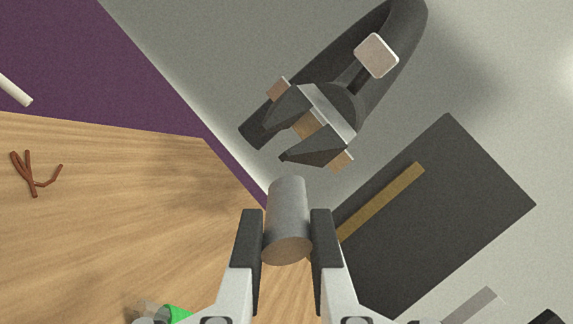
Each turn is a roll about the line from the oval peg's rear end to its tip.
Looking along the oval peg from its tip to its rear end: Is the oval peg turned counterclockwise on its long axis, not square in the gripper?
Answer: no

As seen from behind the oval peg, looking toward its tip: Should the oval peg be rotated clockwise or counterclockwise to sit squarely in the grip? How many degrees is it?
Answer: 19° clockwise

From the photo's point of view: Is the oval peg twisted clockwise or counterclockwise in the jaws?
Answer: counterclockwise
